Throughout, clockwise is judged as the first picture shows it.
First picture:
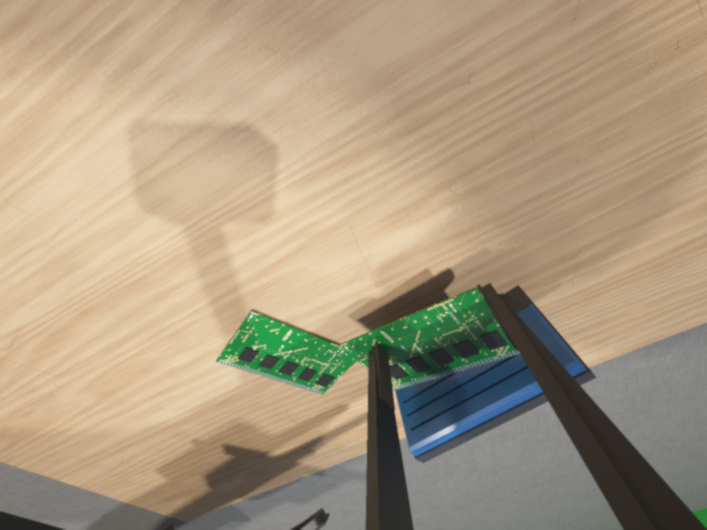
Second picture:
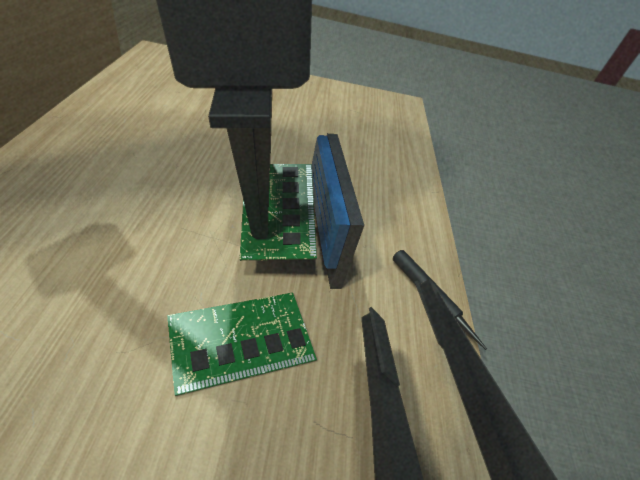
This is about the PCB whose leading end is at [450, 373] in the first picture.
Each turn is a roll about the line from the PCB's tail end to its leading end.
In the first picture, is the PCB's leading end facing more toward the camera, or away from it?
Away
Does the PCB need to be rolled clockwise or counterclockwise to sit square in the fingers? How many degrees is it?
Counterclockwise, 11°
